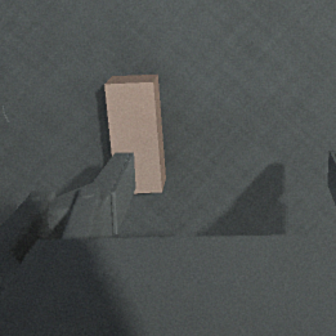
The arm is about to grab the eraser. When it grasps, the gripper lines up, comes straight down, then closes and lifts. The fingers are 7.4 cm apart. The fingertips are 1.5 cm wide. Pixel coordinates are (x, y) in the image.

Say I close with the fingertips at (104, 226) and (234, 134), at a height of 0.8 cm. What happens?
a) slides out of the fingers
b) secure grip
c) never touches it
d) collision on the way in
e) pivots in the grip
a
